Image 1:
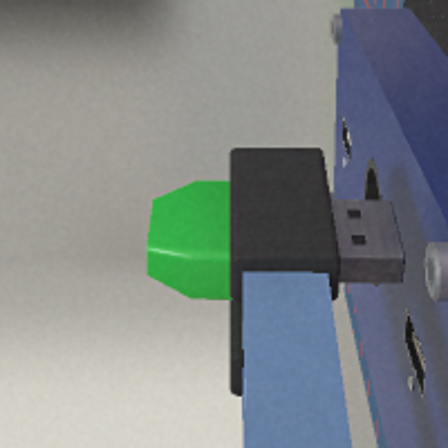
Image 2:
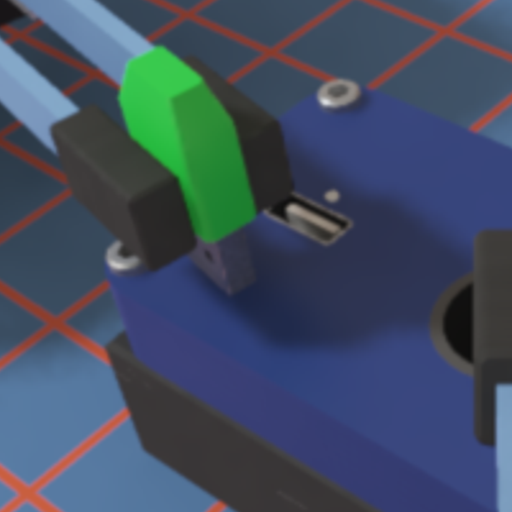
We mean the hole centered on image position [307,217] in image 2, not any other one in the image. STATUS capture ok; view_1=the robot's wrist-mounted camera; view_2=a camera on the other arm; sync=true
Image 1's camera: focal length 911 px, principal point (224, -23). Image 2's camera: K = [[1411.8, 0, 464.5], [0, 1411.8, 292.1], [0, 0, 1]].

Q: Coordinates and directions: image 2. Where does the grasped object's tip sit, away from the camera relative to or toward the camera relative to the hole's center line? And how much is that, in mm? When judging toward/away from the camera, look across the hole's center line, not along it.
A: toward, 10.0 mm
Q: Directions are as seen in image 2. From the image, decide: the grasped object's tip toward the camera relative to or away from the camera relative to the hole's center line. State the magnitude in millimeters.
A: toward, 10.0 mm
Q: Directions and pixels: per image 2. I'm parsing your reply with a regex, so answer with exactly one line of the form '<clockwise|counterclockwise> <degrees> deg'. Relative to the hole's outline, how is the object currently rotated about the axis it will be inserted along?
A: clockwise 12 deg
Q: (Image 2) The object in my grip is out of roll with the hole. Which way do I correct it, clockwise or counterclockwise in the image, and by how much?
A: Counterclockwise, by 12°.
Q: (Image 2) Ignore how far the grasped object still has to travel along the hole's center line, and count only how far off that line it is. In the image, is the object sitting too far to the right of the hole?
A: No
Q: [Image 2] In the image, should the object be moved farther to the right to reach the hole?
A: Yes
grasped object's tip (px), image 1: (397, 240)
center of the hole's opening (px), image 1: (414, 350)
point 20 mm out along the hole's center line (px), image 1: (272, 350)
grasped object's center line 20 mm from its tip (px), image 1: (250, 238)
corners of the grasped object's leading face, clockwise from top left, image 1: (391, 199), (406, 258), (402, 285), (389, 224)
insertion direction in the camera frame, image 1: [1.00, 0.00, -0.01]
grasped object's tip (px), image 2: (220, 267)
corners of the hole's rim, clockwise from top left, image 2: (265, 211), (289, 192), (351, 223), (327, 243)
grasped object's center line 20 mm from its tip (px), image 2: (189, 157)
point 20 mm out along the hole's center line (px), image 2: (285, 108)
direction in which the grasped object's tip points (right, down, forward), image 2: [0.08, 0.70, 0.71]
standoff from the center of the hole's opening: 3.2 mm
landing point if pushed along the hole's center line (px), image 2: (225, 284)
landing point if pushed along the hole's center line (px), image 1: (420, 240)
